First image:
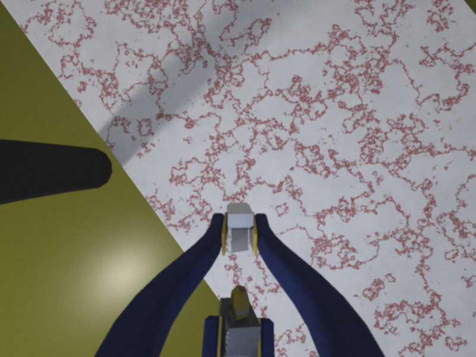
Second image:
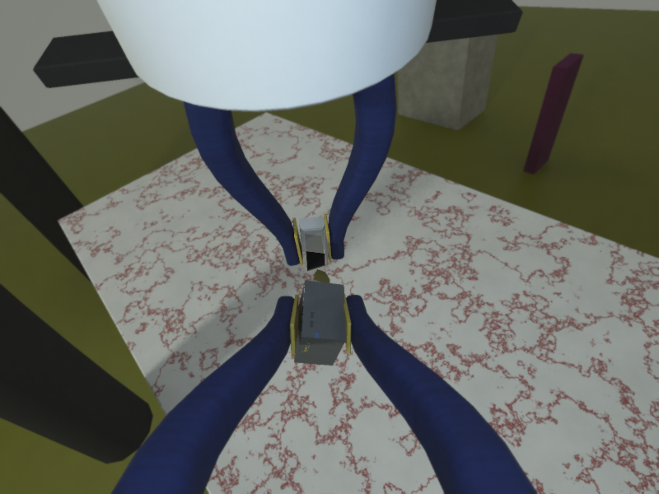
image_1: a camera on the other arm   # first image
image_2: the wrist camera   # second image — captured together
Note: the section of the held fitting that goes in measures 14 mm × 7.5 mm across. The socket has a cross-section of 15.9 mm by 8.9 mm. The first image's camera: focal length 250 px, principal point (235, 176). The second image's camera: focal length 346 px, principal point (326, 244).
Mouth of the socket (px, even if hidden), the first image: (239, 246)
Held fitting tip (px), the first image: (242, 288)
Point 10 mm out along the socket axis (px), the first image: (239, 263)
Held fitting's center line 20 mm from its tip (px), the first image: (237, 322)
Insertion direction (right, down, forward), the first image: [-0.01, -0.99, -0.12]
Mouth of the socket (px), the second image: (315, 260)
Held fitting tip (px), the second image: (320, 274)
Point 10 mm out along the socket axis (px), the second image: (317, 275)
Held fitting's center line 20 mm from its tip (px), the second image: (319, 311)
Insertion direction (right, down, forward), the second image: [-0.12, -0.75, 0.65]
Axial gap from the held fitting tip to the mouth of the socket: 18.5 mm
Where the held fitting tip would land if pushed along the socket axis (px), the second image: (316, 245)
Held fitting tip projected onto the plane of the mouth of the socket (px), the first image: (242, 256)
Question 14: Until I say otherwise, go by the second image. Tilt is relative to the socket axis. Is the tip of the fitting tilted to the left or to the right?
The tip is tilted to the right.
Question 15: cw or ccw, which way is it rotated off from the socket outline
cw
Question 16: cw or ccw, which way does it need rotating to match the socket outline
ccw
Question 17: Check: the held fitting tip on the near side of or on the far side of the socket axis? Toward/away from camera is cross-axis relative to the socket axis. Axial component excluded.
Near side
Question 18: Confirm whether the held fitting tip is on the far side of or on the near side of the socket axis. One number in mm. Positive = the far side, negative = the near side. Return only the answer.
-12.5
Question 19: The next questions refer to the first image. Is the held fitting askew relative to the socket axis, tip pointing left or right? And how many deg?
7.6° right
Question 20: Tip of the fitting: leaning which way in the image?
Right
